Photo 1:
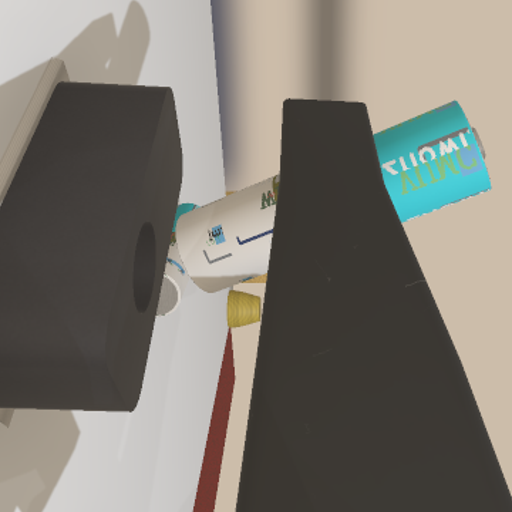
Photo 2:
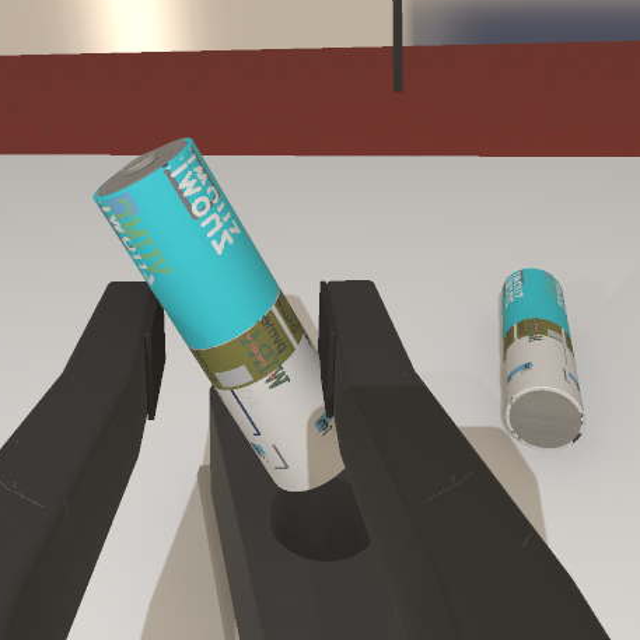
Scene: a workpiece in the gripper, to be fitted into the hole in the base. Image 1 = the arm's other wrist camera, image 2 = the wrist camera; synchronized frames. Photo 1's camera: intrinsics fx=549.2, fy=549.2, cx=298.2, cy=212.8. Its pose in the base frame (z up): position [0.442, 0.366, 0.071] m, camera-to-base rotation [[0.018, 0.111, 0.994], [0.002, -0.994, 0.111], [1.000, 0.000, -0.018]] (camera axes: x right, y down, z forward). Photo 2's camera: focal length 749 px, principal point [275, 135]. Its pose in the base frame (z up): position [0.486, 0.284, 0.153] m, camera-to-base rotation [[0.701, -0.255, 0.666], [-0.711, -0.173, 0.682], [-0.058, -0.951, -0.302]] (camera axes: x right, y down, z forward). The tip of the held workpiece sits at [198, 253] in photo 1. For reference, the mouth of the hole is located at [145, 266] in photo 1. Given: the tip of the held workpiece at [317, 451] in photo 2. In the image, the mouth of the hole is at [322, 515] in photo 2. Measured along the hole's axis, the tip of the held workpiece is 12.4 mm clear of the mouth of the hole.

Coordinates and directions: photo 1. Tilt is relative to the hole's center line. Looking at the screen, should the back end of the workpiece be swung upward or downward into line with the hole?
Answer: downward
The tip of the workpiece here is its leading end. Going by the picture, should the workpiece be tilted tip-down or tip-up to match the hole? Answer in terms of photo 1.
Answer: tip-up
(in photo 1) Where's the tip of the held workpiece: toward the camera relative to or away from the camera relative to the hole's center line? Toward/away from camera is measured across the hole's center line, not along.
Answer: Away
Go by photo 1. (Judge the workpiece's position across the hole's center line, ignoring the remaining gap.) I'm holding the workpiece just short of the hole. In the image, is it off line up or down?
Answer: up
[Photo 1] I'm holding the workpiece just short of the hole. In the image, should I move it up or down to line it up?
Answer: down
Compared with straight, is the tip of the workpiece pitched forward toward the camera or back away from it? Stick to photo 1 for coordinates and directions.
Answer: The tip is pitched back away from the camera.
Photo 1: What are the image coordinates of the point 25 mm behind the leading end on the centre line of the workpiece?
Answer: [288, 217]
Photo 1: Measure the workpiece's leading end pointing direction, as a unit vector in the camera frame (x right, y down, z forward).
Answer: [-0.90, 0.36, 0.25]
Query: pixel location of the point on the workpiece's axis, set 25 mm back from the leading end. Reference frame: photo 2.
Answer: [258, 356]
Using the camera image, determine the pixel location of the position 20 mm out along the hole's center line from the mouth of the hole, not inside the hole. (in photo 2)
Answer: [325, 433]
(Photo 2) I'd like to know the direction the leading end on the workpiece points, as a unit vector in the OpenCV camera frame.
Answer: [0.48, 0.85, 0.23]
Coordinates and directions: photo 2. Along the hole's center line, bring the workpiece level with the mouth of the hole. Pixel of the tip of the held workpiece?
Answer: [315, 500]
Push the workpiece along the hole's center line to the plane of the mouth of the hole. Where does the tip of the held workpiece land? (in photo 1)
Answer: [148, 251]
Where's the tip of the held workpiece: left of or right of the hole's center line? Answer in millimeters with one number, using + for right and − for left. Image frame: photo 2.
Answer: -1.7
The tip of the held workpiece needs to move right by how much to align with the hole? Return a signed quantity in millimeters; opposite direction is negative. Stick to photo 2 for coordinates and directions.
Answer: 1.7
